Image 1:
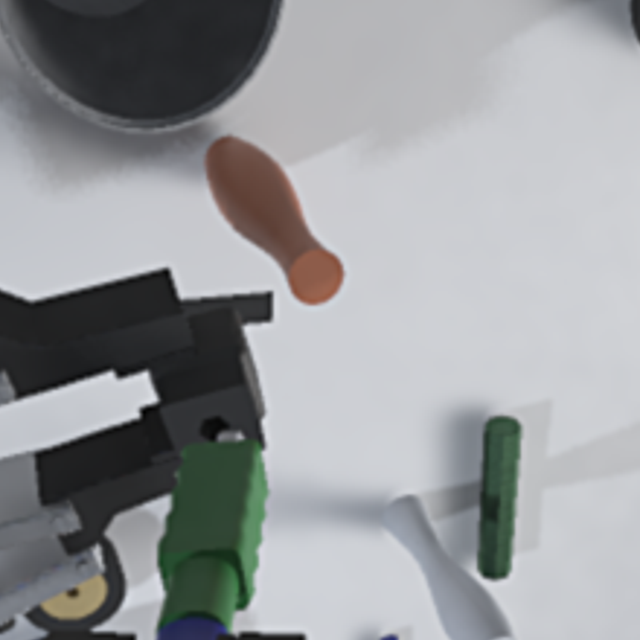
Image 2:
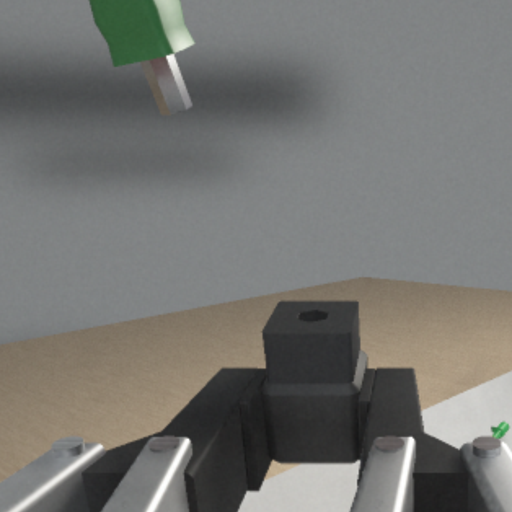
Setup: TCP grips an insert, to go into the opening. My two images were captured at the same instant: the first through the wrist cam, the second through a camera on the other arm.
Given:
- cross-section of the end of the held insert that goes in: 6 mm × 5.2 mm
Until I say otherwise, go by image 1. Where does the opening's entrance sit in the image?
[214, 429]
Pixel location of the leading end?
[232, 445]
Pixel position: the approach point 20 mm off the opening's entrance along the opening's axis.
[224, 489]
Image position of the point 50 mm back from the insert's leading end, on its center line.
[196, 619]
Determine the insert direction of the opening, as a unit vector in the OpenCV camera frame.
[-0.20, -0.69, 0.69]
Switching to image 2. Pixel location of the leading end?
[177, 110]
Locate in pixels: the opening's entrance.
[312, 315]
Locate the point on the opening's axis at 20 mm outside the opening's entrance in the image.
[305, 219]
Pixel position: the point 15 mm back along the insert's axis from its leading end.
[143, 23]
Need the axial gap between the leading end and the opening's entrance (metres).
0.0392 m
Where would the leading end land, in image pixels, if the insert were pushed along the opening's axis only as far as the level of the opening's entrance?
[206, 305]
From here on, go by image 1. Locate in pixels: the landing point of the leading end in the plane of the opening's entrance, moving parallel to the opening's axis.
[209, 324]
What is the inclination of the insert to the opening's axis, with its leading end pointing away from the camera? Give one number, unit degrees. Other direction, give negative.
9.8
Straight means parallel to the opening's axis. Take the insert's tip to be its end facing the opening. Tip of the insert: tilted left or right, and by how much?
Right by 10.4°
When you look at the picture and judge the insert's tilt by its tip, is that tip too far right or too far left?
The tip is too far right.
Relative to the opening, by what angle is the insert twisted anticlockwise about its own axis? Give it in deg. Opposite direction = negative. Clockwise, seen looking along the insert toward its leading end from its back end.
-6.1
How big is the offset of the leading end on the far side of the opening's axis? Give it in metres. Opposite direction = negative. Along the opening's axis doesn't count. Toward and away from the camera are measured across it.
-0.0243
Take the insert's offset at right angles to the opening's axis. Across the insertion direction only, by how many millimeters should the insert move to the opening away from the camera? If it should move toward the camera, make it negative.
+24.3 mm
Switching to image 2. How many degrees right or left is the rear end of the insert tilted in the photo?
13.0° left.
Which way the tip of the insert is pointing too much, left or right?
It points too much to the right.
